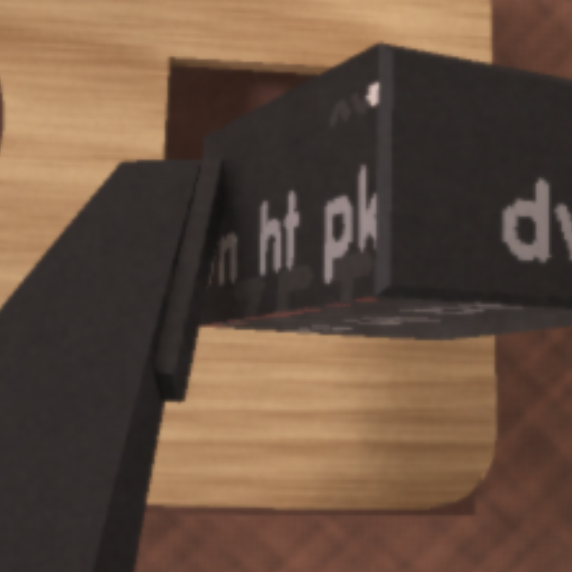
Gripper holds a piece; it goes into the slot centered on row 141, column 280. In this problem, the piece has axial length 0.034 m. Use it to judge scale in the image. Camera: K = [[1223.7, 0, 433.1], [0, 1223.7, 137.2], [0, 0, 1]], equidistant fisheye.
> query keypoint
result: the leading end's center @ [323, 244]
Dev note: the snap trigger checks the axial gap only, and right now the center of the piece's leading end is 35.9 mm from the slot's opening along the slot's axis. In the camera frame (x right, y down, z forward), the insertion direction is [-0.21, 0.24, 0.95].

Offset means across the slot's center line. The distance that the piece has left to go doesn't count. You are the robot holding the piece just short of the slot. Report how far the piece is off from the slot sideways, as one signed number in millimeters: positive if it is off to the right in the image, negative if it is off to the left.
+1.4 mm
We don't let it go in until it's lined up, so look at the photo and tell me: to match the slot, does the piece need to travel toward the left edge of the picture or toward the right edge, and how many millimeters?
Toward the left edge, 1.4 mm
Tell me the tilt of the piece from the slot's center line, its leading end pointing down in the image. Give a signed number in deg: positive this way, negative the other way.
-1
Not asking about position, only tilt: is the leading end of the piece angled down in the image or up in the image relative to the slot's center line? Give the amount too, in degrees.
1° up
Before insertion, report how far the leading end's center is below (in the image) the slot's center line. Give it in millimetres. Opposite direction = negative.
18.6
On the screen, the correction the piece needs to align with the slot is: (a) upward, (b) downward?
(a) upward
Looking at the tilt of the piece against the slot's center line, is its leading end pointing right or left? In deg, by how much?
19° left
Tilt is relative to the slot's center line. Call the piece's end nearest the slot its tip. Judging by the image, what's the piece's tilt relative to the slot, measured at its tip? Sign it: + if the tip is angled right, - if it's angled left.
-19°
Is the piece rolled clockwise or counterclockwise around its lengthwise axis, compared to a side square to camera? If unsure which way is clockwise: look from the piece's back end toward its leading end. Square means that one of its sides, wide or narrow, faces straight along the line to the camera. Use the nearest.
Clockwise
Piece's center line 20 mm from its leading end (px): [433, 214]
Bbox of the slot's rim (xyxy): [160, 56, 394, 227]
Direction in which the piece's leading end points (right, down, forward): [-0.53, 0.20, 0.83]
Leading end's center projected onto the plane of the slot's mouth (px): [287, 288]
